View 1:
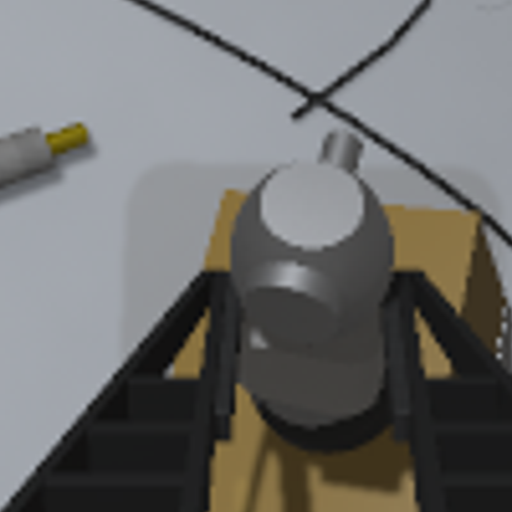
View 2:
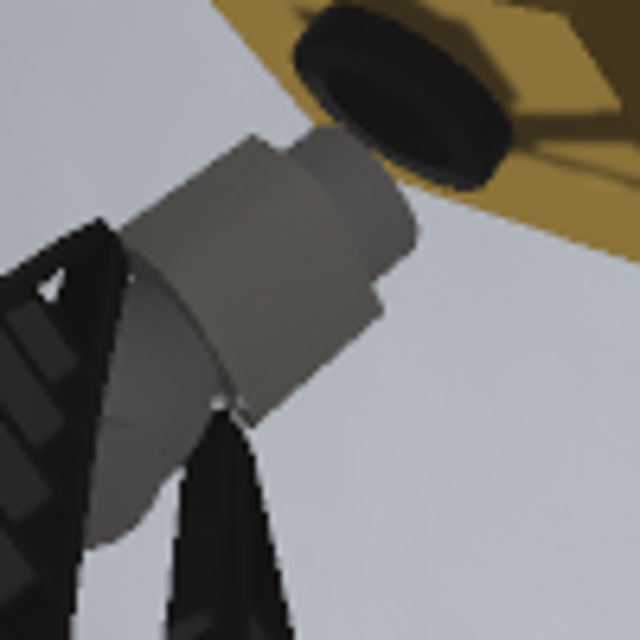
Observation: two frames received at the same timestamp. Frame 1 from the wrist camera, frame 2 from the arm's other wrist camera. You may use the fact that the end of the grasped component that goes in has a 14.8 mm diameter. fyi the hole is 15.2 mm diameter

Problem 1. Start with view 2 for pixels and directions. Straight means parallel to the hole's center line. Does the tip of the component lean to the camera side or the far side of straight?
It leans to the far side, by 3°.
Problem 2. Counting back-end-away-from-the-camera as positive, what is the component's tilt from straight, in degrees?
-3 degrees
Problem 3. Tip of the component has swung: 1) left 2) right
2
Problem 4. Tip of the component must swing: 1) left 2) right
1
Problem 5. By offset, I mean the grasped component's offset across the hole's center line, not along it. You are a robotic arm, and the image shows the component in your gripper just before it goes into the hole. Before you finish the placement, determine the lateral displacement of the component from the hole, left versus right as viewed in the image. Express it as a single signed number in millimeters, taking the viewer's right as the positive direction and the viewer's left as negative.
+2 mm
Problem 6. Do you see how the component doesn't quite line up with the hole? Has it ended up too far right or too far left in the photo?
It's ended up too far right.
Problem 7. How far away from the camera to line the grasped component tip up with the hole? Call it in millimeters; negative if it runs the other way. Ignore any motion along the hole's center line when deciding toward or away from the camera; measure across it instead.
4
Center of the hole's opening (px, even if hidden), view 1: (323, 364)
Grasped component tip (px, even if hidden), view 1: (311, 377)
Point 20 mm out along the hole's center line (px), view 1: (286, 311)
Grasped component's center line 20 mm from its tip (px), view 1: (311, 307)
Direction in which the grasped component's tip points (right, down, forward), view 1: [0.00, 0.58, 0.82]
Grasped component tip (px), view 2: (367, 185)
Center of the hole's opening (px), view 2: (386, 119)
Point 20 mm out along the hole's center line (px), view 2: (268, 283)
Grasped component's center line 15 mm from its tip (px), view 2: (244, 282)
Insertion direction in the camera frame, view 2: [0.57, -0.76, 0.32]
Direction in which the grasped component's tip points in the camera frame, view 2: [0.76, -0.56, 0.33]
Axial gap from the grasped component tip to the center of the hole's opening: 8 mm
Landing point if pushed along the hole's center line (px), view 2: (413, 121)
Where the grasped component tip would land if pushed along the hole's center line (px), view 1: (324, 396)
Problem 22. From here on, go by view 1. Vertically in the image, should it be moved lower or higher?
Higher
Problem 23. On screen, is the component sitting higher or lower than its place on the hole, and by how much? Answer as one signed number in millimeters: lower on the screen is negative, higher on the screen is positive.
-5 mm
